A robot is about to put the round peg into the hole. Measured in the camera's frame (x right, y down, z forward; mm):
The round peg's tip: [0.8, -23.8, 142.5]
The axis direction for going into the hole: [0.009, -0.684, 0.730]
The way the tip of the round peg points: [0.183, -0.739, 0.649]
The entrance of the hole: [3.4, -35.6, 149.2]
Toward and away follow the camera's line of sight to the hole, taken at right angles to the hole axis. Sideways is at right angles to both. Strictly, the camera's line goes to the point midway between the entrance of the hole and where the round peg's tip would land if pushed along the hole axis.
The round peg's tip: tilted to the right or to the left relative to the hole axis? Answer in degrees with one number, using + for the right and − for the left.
+10
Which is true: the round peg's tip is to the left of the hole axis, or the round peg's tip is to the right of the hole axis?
Left
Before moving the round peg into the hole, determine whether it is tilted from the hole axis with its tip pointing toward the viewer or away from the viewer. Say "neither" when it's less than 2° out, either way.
Toward
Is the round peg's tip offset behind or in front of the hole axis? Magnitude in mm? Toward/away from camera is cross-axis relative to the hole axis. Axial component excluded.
Behind, 4 mm
